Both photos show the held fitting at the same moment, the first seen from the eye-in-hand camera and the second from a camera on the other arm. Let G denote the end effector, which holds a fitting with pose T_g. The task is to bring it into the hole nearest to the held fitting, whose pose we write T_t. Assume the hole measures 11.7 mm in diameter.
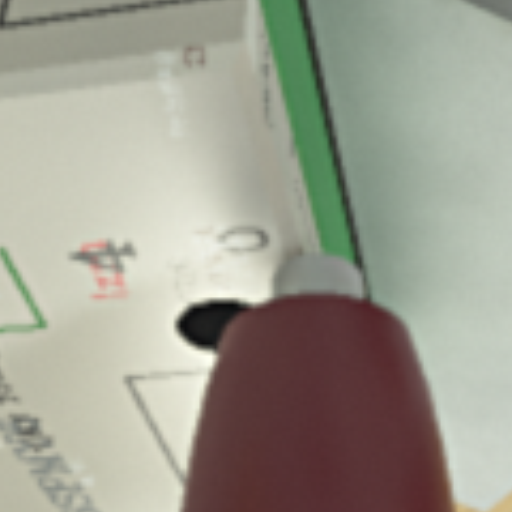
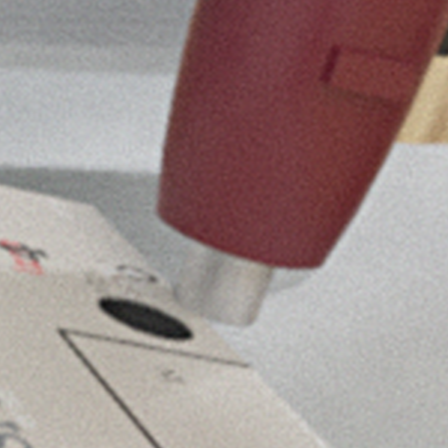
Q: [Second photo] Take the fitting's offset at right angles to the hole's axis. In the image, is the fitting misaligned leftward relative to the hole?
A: No
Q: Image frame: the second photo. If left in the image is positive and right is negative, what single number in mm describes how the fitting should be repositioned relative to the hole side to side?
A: +7.3 mm
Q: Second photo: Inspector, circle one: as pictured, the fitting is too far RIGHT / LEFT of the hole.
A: Right
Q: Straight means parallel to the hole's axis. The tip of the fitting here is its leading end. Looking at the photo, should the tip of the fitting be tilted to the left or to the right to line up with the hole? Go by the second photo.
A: To the left.
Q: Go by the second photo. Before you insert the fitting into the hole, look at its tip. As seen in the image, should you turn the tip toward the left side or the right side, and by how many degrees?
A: The left side, 2 degrees
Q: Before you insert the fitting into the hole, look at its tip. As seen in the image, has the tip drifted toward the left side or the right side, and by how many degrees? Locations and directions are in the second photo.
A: The right side, 2 degrees
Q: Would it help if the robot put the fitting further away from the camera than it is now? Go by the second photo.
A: No
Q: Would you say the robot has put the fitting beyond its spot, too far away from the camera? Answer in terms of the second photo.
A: Yes
